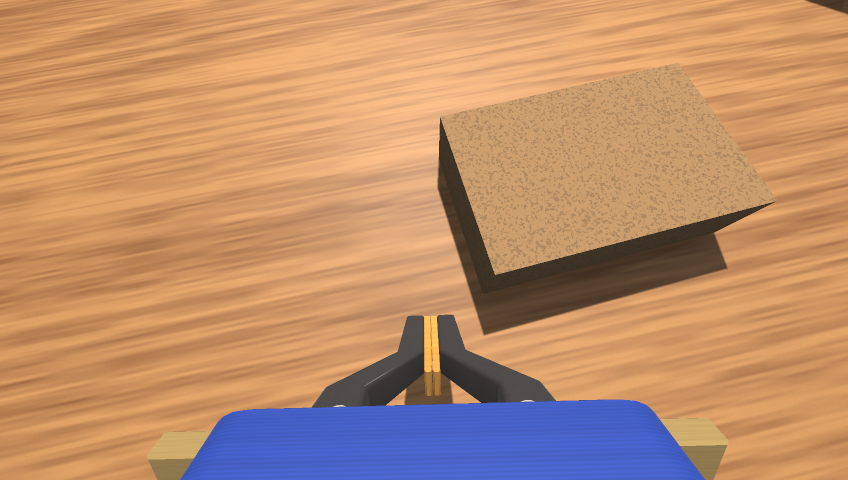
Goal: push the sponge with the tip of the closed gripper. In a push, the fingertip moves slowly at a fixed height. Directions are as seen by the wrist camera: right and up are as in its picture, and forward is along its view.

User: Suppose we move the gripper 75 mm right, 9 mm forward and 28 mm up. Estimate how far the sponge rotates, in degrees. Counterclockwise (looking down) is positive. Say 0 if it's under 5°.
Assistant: 0
